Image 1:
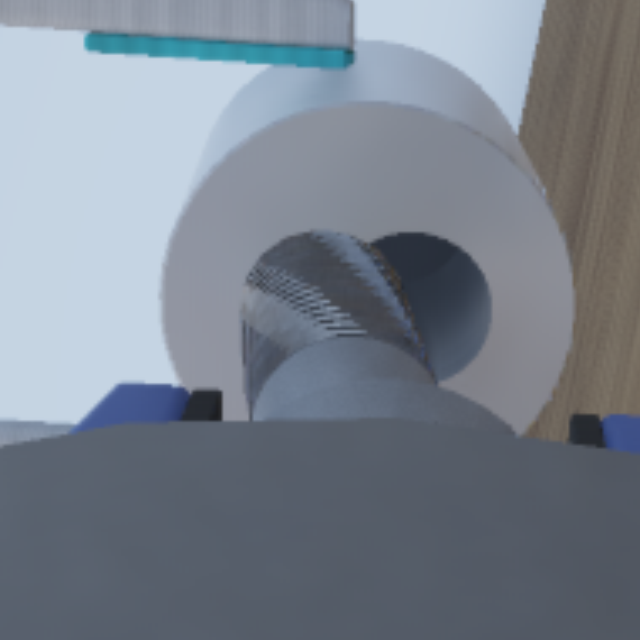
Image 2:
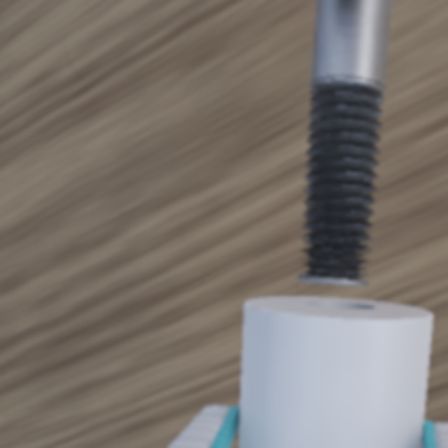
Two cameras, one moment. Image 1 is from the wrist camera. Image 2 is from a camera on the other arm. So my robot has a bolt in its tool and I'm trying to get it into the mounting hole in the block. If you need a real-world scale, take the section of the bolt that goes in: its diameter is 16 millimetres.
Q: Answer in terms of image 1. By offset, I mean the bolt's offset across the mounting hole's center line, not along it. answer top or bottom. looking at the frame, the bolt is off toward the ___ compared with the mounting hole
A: top
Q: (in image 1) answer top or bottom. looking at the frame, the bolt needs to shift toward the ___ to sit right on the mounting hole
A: bottom
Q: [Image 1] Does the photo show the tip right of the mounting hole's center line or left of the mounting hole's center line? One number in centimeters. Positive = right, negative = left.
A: -0.88
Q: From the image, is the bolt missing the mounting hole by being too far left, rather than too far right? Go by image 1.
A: Yes
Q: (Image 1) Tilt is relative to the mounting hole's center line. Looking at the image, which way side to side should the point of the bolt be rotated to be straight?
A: Right
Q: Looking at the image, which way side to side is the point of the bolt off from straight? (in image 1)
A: Left
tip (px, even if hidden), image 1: [321, 306]
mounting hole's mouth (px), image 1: [412, 310]
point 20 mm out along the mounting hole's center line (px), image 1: [419, 362]
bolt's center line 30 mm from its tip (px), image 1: [342, 393]
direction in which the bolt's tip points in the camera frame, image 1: [-0.25, -0.29, 0.92]
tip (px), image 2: [332, 283]
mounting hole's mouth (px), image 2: [340, 305]
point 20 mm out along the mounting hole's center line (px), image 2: [346, 216]
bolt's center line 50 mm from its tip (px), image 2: [351, 41]
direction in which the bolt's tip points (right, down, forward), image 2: [-0.07, 0.99, 0.10]
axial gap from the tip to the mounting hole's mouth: 0.53 cm
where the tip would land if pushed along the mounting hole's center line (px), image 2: [331, 308]
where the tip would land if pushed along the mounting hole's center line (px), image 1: [322, 293]
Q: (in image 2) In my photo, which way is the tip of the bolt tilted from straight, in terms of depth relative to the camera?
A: Toward the camera
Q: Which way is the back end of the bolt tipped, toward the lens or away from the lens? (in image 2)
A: Away from the lens
